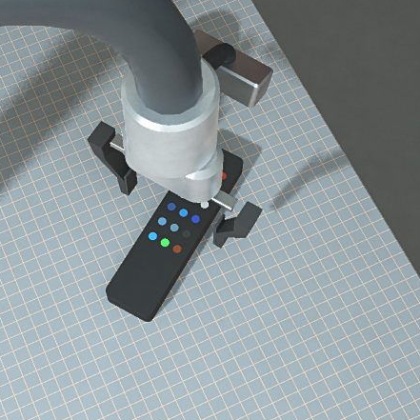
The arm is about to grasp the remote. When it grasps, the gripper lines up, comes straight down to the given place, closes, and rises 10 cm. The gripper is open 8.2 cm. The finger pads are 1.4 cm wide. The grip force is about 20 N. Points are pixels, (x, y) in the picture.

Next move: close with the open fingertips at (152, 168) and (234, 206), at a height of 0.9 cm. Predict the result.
It's held firmly, and lifts cleanly.
